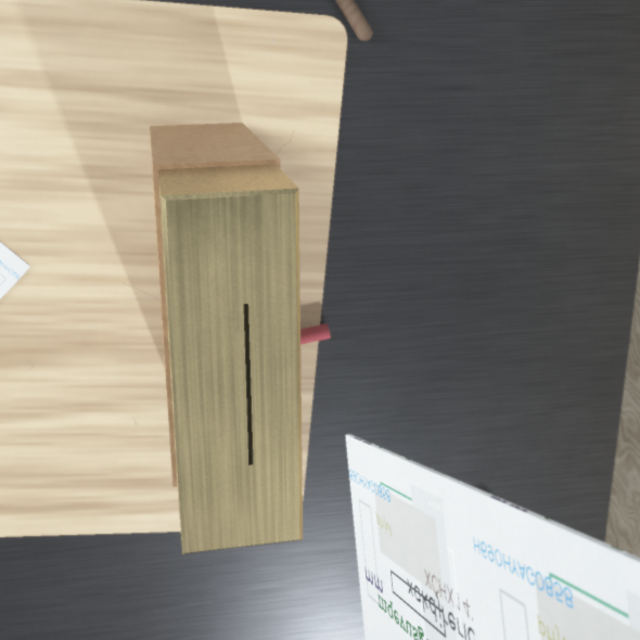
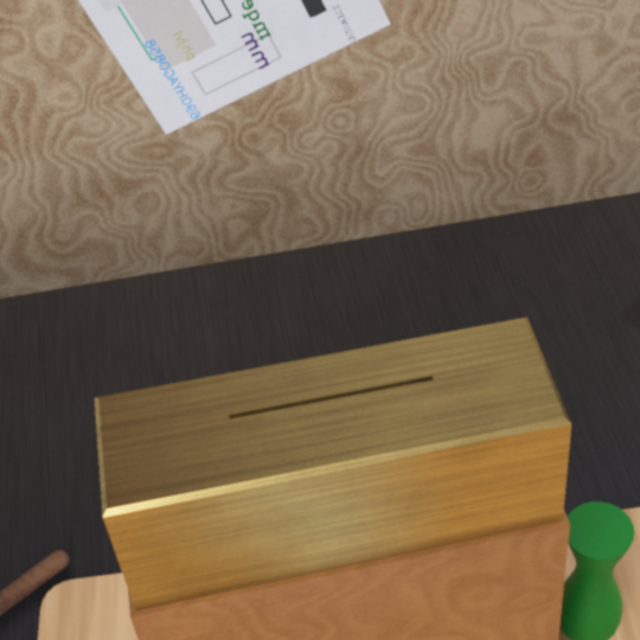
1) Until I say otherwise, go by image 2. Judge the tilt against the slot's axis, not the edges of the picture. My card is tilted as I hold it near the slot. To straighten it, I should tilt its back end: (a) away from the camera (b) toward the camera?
b
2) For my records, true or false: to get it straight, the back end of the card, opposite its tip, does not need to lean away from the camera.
True
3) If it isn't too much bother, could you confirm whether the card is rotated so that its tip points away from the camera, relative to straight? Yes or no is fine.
No
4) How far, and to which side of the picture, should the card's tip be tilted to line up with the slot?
20.1° to the left
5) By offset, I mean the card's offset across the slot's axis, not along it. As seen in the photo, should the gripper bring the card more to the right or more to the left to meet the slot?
It should bring it more to the right.
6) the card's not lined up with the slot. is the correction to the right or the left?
to the right
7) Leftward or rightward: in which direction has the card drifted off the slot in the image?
Leftward
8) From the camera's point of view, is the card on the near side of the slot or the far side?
The far side.
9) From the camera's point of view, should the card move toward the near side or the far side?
Toward the near side.
